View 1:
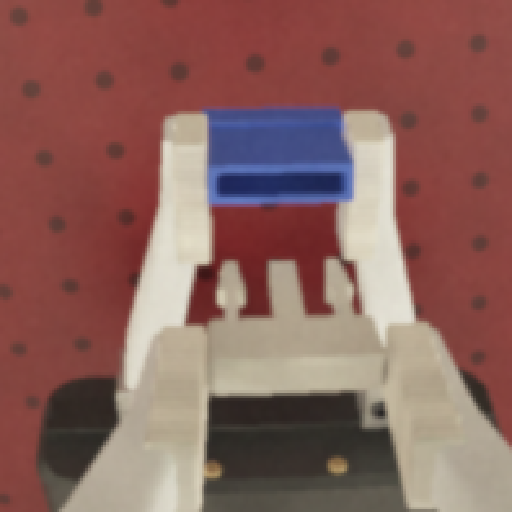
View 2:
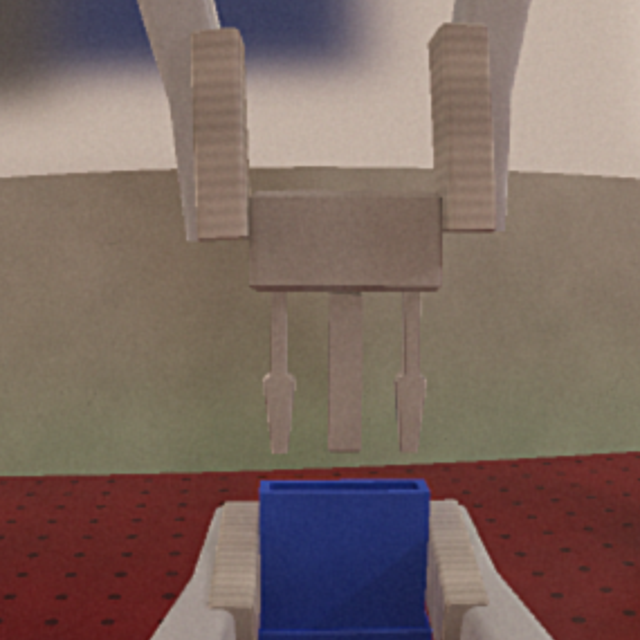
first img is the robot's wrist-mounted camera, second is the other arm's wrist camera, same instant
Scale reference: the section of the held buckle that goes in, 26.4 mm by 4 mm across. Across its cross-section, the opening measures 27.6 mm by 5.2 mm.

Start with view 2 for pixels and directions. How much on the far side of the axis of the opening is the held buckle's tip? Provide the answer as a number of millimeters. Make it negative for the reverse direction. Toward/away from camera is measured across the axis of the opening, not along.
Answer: -14.7
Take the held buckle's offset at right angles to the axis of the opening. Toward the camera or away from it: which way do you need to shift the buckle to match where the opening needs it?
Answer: Away
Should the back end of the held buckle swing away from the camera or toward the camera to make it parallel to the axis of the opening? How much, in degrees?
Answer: 0 deg
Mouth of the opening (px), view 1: (281, 184)
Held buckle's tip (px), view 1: (281, 268)
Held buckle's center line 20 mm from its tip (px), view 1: (288, 315)
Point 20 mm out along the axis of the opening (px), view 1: (288, 221)
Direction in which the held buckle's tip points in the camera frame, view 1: [-0.06, -0.36, 0.93]
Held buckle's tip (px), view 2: (344, 450)
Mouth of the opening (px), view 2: (343, 486)
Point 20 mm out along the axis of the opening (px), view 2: (344, 379)
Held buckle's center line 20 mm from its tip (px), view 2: (345, 328)
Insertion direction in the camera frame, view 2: [0.00, 0.99, 0.16]
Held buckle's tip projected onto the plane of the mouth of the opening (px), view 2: (343, 511)
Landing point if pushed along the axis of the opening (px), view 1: (277, 247)
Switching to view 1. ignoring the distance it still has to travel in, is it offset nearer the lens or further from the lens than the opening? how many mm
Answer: further from the lens, 14.3 mm
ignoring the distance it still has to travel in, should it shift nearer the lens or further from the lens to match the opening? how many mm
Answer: nearer the lens, 14.3 mm
